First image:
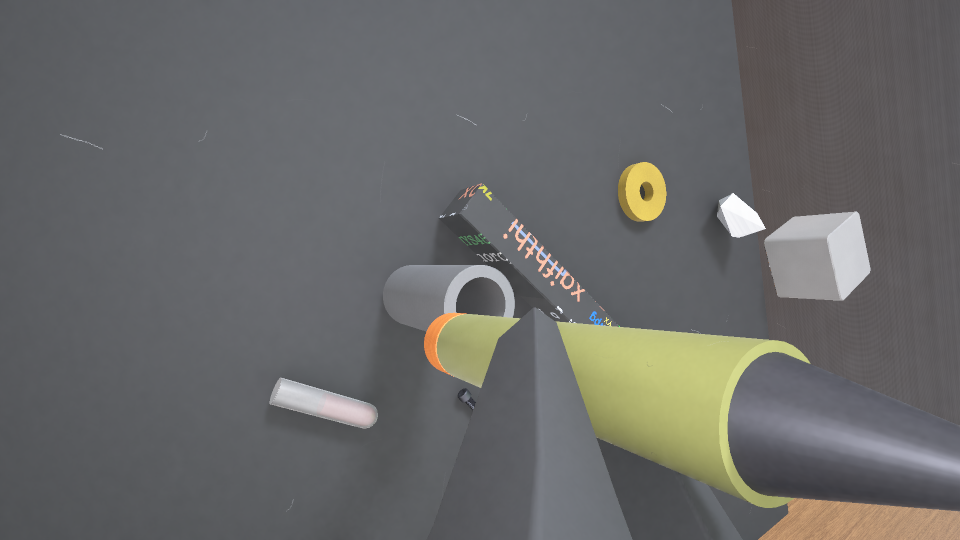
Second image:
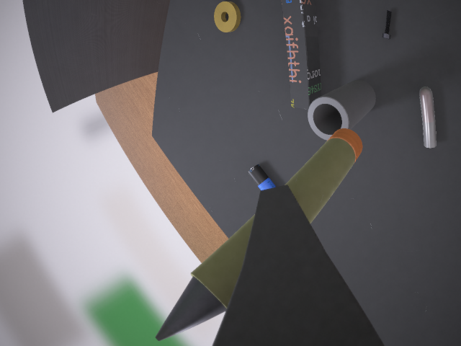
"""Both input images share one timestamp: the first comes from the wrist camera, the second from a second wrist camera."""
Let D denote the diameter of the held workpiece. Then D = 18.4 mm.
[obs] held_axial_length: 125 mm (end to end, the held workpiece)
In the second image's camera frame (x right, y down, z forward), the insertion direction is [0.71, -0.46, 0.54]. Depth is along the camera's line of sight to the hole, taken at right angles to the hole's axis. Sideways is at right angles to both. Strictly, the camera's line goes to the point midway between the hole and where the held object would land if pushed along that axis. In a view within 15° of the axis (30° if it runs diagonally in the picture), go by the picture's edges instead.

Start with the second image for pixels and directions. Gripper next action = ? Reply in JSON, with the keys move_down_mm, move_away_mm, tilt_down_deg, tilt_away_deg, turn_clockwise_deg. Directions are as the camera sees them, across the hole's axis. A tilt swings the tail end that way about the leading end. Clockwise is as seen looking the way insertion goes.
{"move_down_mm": -17.9, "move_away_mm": 7.3, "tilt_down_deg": -4, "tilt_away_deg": -4, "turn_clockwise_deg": 0}
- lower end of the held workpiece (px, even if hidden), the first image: (451, 342)
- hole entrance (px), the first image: (481, 305)
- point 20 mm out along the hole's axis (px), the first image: (513, 310)
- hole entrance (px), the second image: (327, 119)
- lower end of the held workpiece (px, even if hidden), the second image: (347, 142)
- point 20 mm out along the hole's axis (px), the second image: (311, 130)
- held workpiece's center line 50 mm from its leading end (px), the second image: (301, 199)
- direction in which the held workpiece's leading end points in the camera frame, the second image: [0.69, -0.54, 0.48]
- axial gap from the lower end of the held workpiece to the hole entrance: 10 mm
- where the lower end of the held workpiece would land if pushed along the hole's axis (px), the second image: (354, 136)
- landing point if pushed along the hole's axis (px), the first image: (437, 337)
